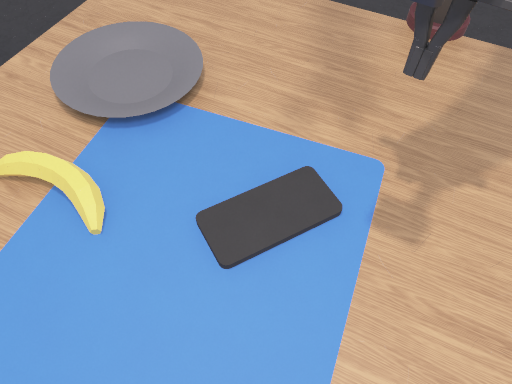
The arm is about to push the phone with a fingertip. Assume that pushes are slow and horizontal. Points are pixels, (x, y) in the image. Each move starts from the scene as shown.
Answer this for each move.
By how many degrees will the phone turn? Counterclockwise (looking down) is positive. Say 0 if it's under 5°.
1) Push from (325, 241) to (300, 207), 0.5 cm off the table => 22
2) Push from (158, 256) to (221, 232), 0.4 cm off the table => 0
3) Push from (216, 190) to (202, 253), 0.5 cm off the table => 28
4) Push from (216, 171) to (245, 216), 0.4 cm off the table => 22
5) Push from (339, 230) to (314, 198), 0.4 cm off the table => 22
